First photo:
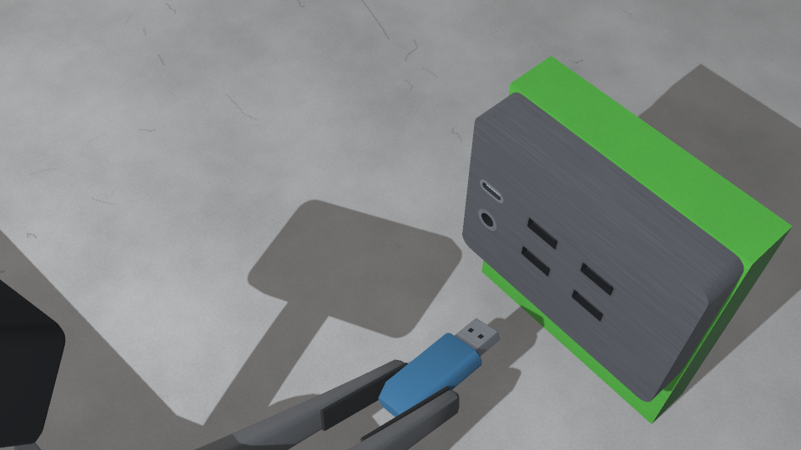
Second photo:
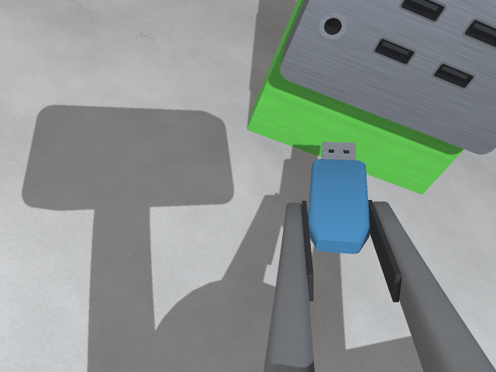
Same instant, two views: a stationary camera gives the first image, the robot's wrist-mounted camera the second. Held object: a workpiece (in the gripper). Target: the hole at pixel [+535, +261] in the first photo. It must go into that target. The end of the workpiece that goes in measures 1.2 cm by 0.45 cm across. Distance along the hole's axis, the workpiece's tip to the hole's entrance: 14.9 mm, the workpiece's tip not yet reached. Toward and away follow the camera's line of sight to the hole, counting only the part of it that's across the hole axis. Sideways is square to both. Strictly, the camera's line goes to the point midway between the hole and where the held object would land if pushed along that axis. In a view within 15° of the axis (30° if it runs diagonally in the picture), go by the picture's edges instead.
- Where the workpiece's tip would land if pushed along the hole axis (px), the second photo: x=338, y=123
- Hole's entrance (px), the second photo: x=394, y=51
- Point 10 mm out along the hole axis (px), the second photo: x=397, y=65
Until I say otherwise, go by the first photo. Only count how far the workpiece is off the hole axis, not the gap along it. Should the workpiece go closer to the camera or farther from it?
Closer
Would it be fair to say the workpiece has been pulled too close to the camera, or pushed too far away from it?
pushed
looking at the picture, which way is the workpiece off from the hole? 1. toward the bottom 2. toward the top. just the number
1
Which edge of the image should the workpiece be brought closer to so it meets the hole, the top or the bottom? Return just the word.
top
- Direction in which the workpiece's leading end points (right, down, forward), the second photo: [0.15, -0.68, 0.72]
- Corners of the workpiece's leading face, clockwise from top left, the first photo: x=475, y=317, x=498, y=331, x=500, y=339, x=478, y=326
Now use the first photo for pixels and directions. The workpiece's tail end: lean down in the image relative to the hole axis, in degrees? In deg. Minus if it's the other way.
0
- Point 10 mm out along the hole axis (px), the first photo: x=515, y=277
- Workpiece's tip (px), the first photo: x=488, y=328
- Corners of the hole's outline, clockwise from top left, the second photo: x=381, y=38, x=414, y=51, x=406, y=64, x=373, y=51
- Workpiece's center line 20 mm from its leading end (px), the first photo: x=448, y=361
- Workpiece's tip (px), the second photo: x=338, y=146
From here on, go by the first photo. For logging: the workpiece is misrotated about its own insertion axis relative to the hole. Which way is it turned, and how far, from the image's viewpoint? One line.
counterclockwise 23 degrees
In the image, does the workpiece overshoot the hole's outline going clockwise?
No.
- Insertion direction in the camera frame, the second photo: [0.15, -0.68, 0.72]
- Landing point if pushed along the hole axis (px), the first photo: x=516, y=305
